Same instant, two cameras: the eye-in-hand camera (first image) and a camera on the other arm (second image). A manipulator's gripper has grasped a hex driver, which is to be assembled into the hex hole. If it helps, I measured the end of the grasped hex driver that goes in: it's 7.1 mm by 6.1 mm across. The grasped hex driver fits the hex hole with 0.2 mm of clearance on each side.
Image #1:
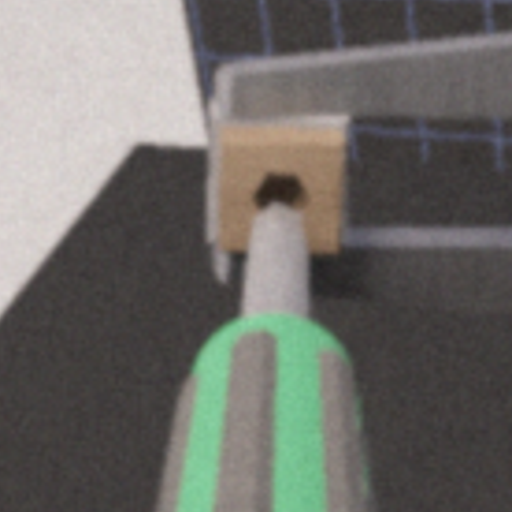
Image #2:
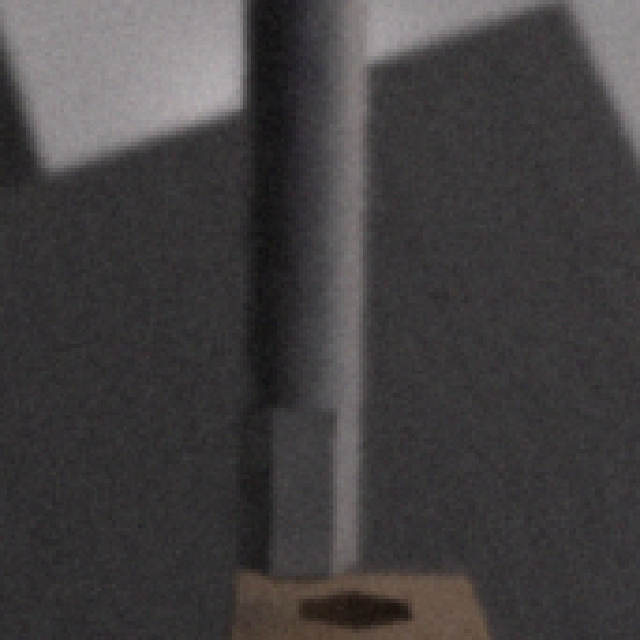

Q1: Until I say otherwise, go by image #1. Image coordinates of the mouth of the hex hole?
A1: (281, 197)
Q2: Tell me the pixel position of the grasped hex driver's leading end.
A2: (278, 228)
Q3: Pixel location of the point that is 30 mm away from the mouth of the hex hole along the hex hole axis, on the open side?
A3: (290, 257)
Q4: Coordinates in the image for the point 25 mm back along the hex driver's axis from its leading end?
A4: (277, 280)
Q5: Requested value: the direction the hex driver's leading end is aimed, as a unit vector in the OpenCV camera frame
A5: [0.07, -0.23, 0.97]
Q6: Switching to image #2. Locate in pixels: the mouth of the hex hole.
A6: (355, 610)
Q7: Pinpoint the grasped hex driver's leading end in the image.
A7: (296, 570)
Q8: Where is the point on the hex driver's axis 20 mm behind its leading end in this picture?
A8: (302, 229)
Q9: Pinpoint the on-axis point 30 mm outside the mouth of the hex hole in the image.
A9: (366, 93)
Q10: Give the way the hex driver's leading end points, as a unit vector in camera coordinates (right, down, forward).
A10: [-0.01, 0.99, 0.11]
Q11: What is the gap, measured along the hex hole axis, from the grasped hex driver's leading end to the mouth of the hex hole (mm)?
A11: 2.3
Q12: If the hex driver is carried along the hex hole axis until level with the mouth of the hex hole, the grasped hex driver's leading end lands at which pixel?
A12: (296, 607)
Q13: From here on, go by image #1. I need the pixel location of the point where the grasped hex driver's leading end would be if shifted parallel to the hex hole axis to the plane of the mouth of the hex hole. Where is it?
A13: (278, 224)
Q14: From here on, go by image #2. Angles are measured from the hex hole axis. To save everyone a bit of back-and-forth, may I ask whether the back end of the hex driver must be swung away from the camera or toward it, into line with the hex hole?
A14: Toward
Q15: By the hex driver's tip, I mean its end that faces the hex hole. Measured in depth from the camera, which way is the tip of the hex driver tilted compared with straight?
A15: Toward the camera
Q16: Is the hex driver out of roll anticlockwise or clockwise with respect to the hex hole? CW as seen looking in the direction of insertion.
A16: clockwise
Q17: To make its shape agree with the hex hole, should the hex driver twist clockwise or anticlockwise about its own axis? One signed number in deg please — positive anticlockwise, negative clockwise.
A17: 24
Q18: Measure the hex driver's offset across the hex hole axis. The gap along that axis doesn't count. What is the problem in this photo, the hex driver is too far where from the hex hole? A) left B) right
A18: A
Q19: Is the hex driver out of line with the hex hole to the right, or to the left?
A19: left
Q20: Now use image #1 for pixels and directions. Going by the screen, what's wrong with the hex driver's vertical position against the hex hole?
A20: It's low
